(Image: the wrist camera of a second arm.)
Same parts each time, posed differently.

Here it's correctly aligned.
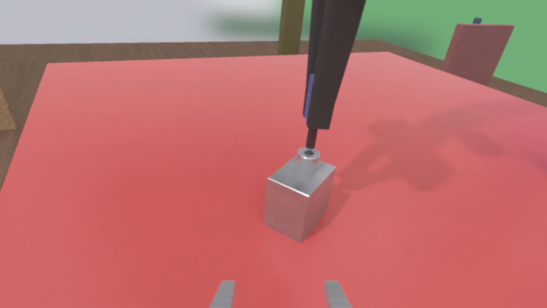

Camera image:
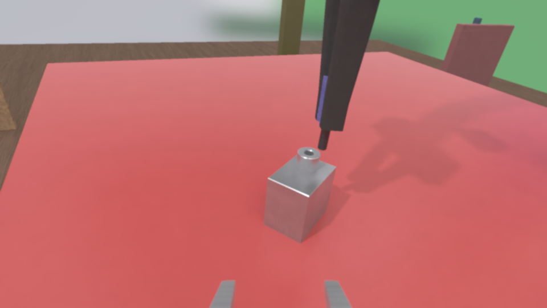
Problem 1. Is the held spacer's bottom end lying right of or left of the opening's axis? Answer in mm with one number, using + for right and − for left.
9.7

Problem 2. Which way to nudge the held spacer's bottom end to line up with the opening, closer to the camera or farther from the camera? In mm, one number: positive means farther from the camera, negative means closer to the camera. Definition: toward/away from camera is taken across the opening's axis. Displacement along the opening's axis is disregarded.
-2.5
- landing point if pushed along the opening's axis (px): [321, 153]
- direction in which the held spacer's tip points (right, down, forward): [-0.08, 0.79, 0.60]

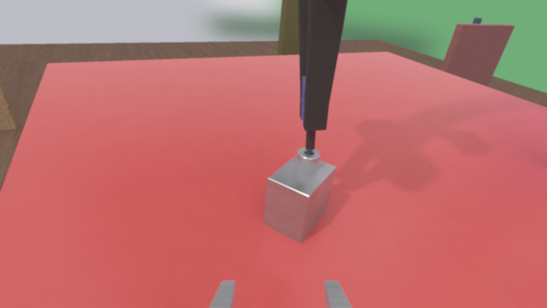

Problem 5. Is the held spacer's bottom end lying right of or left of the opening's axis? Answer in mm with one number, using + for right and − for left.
0.1
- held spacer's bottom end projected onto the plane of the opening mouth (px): [309, 152]
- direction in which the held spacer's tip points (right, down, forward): [0.01, 0.86, 0.52]

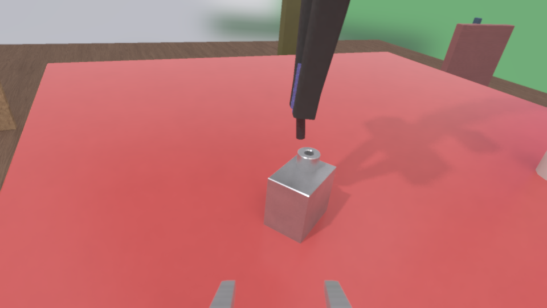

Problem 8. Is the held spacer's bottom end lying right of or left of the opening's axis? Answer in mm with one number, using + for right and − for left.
-8.9

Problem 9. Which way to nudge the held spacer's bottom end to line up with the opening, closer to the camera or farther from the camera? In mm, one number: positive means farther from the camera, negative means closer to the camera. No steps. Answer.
-2.8
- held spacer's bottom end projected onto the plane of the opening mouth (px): [298, 149]
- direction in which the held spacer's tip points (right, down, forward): [0.04, 0.84, 0.54]

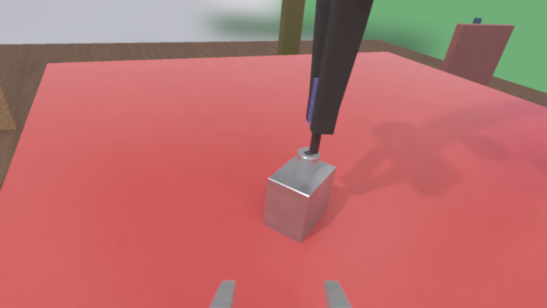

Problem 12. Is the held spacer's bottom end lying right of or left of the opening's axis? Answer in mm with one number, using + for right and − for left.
3.4

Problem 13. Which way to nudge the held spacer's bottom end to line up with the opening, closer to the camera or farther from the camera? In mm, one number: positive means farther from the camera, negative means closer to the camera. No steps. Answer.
5.8
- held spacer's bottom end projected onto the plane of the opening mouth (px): [312, 156]
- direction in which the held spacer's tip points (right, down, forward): [-0.08, 0.86, 0.51]

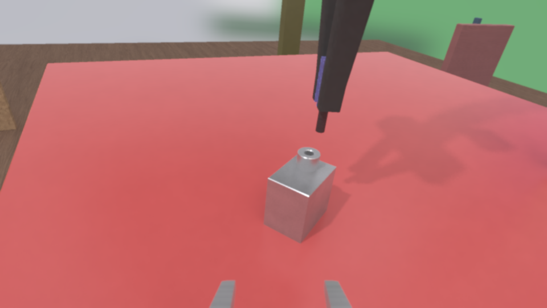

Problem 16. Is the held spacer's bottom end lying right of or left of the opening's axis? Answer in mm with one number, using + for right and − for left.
5.6

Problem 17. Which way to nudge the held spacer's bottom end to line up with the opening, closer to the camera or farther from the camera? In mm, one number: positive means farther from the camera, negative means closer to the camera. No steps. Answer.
-7.8
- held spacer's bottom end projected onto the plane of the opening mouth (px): [316, 149]
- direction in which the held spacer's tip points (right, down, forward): [-0.09, 0.85, 0.52]

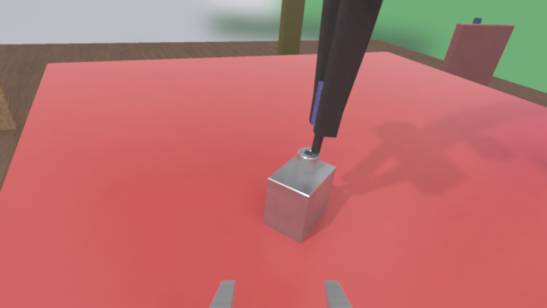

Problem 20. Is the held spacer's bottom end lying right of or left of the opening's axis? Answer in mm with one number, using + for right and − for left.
4.8

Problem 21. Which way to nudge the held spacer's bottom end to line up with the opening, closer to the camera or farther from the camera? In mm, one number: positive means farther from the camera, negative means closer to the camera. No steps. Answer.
-1.4
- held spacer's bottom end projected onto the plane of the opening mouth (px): [315, 152]
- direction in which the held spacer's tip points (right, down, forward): [-0.11, 0.77, 0.63]

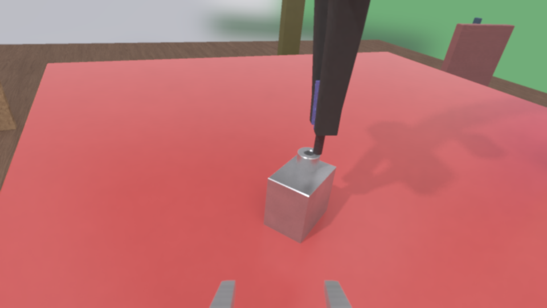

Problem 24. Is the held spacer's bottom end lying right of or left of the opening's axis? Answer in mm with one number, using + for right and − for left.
6.6

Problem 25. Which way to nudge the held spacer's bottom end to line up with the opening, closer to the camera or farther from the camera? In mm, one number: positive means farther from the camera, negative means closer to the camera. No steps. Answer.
3.0
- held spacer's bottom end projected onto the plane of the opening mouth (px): [316, 155]
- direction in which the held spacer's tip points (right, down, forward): [-0.08, 0.86, 0.51]
